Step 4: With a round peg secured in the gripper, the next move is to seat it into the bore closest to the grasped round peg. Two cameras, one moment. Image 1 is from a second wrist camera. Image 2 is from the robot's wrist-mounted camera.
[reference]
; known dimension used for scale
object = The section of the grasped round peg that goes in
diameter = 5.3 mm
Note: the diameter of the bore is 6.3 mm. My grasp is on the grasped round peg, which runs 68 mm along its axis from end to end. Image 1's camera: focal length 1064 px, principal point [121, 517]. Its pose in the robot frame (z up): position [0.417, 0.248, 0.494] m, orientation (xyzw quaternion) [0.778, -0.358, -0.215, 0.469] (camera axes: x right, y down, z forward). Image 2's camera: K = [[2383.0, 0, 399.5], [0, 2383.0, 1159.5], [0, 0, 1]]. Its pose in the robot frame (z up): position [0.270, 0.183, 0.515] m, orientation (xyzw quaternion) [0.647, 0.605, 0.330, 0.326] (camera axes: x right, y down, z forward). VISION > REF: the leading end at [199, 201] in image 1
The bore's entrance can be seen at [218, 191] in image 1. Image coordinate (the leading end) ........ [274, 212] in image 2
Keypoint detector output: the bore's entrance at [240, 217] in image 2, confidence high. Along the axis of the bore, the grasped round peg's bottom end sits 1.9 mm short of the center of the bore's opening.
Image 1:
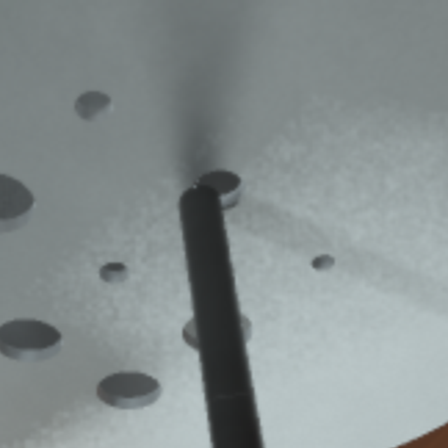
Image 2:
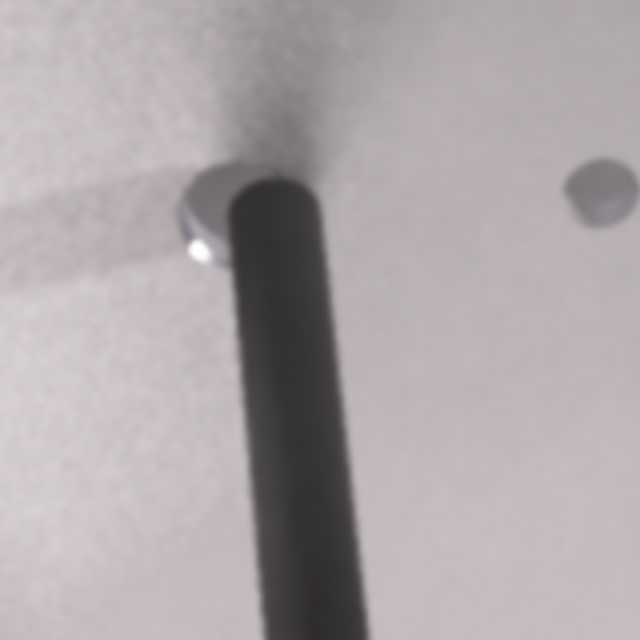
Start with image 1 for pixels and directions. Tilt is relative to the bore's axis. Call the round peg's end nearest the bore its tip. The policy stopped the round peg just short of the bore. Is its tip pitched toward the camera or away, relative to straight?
Its tip is pitched away from the camera.

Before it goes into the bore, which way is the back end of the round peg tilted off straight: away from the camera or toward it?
The back end is tilted 8° toward the camera.

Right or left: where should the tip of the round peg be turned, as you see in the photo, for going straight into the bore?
right

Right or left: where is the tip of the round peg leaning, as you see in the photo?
left

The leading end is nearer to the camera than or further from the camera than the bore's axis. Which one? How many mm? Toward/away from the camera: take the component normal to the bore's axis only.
nearer, 0.5 mm
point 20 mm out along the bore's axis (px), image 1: [225, 317]
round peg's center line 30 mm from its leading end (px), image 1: [226, 374]
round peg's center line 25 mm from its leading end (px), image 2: [309, 566]
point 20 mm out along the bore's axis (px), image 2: [237, 448]
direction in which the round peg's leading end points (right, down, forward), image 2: [-0.09, -0.89, 0.44]
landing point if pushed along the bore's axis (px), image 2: [274, 191]
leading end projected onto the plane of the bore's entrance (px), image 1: [198, 189]
